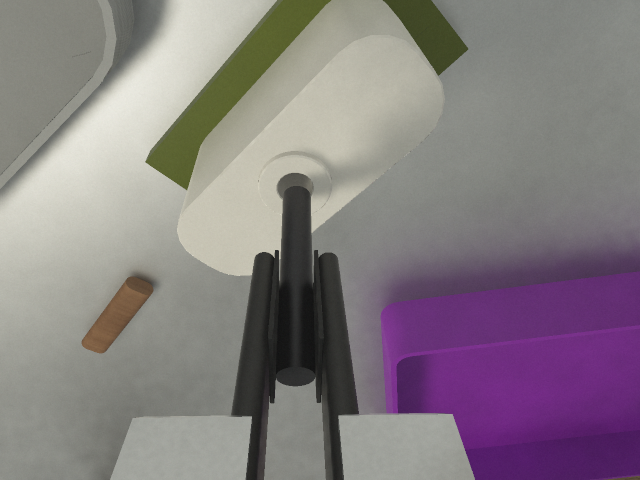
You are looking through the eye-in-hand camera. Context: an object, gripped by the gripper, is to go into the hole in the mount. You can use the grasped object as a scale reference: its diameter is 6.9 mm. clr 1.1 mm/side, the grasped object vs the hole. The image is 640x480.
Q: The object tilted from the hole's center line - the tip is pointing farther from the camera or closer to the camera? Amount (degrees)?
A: closer, 5°
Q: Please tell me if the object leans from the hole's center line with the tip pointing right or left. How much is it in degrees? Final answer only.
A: right, 1°
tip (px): (296, 196)
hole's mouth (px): (295, 188)
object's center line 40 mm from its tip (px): (295, 333)
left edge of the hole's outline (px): (277, 189)
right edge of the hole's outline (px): (312, 188)
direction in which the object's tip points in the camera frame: [-0.03, -0.71, 0.70]
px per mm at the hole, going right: 3.9
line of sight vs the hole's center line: 33°
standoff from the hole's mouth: 3.2 mm
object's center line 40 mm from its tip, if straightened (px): (300, 320)
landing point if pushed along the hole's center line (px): (296, 189)
